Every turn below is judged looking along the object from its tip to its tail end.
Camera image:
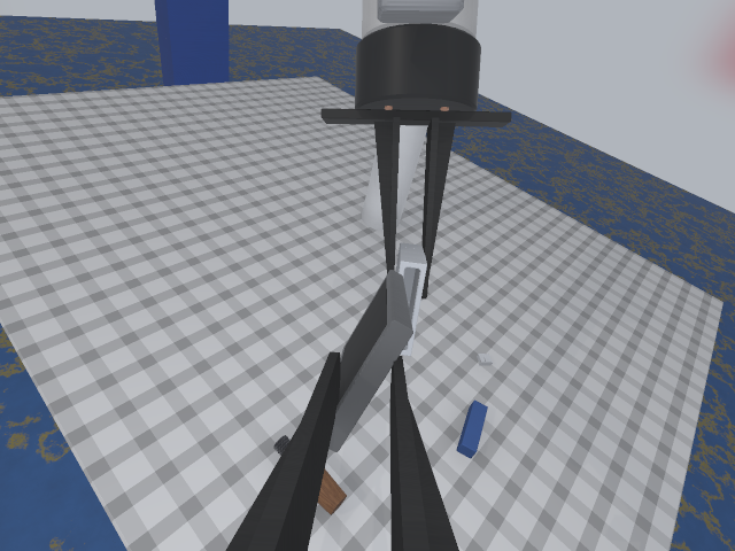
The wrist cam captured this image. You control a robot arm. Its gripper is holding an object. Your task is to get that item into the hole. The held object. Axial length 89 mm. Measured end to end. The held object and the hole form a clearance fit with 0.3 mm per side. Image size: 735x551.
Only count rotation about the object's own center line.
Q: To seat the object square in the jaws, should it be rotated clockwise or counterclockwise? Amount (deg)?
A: clockwise, 27°
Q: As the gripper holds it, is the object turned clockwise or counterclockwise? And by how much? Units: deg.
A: counterclockwise, 27°
